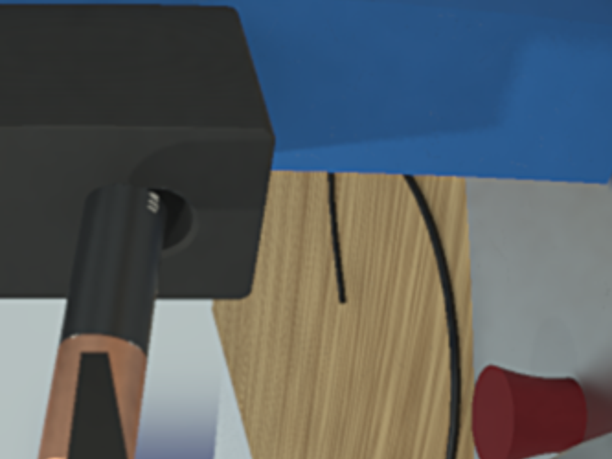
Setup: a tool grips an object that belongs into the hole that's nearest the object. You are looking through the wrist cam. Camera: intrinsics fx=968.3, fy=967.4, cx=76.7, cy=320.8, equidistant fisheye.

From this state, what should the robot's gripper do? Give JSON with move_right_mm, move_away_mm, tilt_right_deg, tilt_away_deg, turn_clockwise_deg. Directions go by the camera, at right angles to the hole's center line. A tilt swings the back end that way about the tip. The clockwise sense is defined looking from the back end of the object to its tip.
{"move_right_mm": 4.6, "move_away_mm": 9.4, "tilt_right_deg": 10, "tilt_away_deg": -15, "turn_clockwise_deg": 0}
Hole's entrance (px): (152,224)
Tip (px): (125,207)
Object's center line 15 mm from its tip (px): (114,280)
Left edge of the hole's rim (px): (111,227)
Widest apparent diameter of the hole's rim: 82 px
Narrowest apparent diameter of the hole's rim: 63 px
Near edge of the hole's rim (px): (150,191)
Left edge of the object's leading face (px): (84,205)
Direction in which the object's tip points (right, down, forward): [0.15, -0.86, 0.49]
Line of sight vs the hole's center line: 39.1 degrees
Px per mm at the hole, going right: 5.4

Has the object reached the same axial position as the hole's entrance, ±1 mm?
No
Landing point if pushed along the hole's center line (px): (124,185)
